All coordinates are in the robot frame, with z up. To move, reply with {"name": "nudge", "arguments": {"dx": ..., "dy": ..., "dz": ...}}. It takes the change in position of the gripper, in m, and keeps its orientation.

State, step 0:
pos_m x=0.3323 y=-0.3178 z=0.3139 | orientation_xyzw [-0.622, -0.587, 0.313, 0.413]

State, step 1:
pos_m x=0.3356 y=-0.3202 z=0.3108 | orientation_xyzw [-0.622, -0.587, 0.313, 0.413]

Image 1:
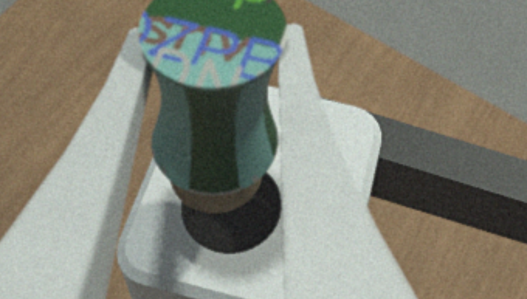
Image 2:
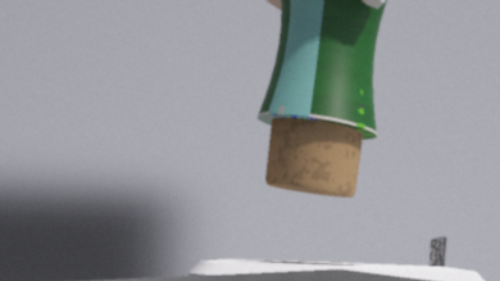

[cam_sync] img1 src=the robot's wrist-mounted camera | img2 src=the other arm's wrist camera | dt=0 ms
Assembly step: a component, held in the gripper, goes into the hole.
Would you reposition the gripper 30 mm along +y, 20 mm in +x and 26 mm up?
{"name": "nudge", "arguments": {"dx": 0.0200, "dy": 0.0300, "dz": 0.0260}}
